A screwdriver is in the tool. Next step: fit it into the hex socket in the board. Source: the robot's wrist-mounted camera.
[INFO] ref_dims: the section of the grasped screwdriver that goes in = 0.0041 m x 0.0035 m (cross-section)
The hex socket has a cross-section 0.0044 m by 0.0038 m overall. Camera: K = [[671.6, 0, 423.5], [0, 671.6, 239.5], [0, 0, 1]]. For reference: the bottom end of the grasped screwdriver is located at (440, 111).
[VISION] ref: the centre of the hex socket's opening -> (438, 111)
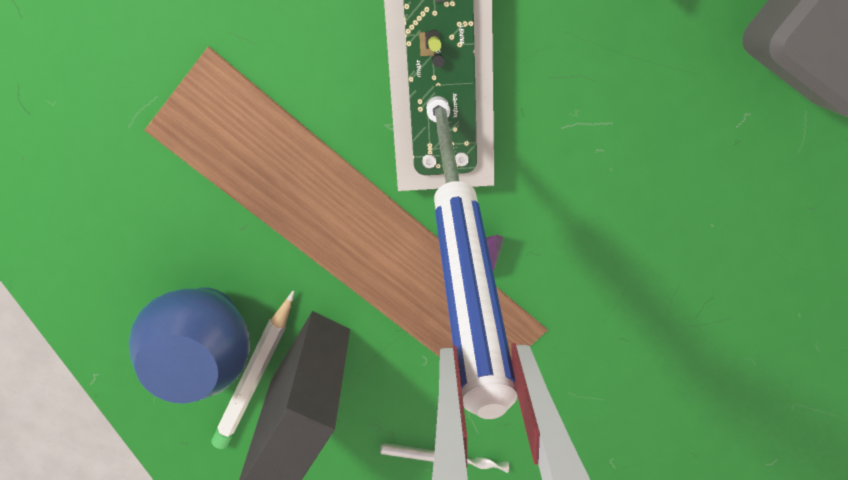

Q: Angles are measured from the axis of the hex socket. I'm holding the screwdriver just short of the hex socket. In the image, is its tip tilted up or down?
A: Up
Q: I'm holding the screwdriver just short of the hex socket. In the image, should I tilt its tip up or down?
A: Down
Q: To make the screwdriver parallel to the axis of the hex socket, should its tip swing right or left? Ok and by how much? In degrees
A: Right, 3.4°
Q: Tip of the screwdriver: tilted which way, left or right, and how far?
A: 3.4° to the left
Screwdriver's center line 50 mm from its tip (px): (457, 213)
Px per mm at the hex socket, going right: 3.0
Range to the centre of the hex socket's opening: 22.6 cm
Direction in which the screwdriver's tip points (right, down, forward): [-0.08, -0.70, 0.71]
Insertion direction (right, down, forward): [-0.02, -0.40, 0.92]
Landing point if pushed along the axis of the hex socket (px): (440, 110)
